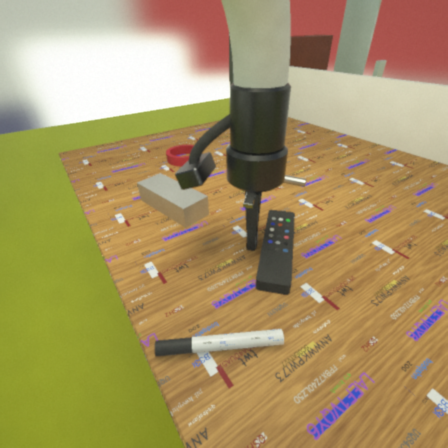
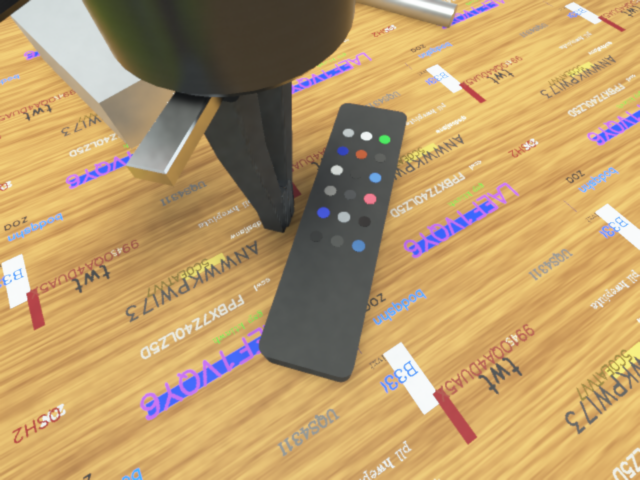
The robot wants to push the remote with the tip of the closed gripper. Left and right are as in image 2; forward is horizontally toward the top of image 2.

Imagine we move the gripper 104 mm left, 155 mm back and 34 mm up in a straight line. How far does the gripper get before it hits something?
All the way
